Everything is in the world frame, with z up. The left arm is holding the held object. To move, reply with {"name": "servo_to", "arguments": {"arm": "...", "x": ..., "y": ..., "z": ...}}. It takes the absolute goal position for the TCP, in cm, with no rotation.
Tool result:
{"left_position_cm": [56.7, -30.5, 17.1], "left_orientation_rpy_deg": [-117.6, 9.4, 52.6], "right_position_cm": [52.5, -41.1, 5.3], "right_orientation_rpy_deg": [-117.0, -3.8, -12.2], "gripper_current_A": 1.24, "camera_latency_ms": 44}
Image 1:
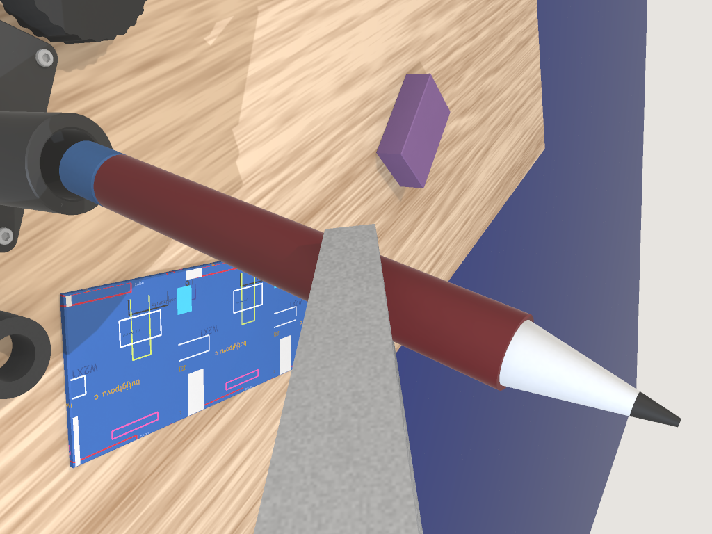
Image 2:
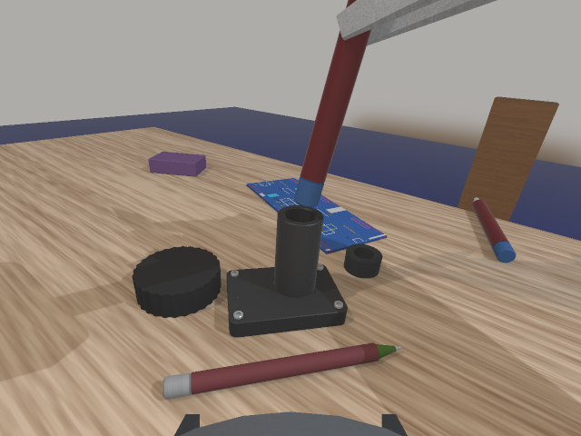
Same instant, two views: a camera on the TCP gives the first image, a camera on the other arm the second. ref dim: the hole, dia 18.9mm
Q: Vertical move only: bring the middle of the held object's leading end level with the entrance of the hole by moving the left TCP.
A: {"name": "servo_to", "arguments": {"arm": "left", "x": 56.7, "y": -30.5, "z": 16.2}}
